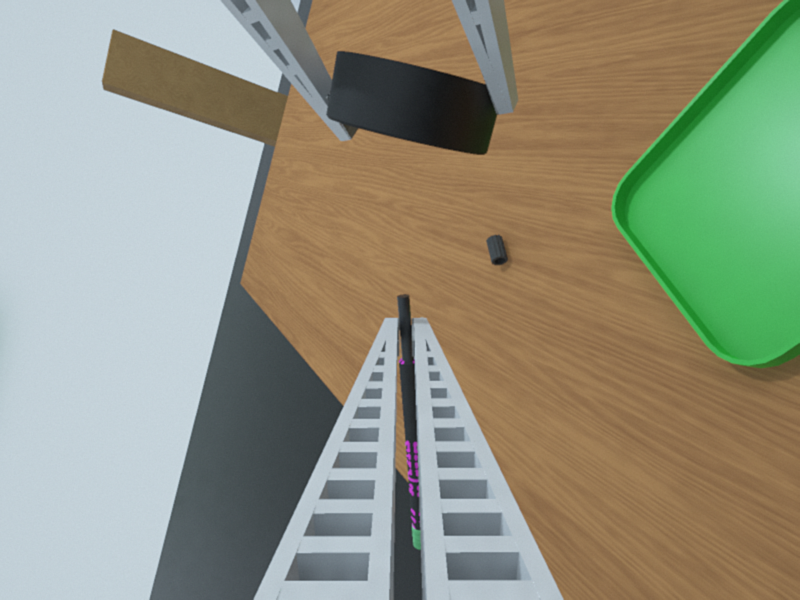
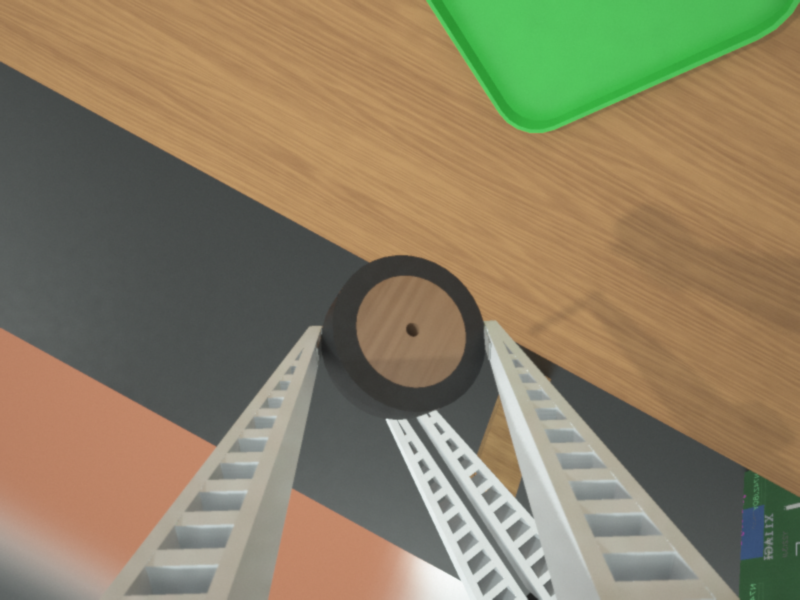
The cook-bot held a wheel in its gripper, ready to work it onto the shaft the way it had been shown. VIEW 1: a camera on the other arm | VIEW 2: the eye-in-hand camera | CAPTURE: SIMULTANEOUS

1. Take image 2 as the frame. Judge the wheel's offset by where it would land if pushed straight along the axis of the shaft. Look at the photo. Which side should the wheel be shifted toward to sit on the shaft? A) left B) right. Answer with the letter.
A
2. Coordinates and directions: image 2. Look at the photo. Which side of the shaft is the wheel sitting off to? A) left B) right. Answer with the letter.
B
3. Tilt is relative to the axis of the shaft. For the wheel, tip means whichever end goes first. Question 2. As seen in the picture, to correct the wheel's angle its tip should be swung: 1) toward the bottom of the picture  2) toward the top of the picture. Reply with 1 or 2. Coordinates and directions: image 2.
2
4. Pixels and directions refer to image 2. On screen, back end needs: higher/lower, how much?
Lower, 6°
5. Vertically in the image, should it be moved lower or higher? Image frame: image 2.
Lower
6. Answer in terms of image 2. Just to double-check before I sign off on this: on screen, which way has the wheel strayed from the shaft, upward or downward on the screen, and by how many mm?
Upward, 7 mm
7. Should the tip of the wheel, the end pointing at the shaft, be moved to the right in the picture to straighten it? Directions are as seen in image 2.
Yes
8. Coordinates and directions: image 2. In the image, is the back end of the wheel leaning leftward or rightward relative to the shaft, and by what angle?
Rightward, 16°
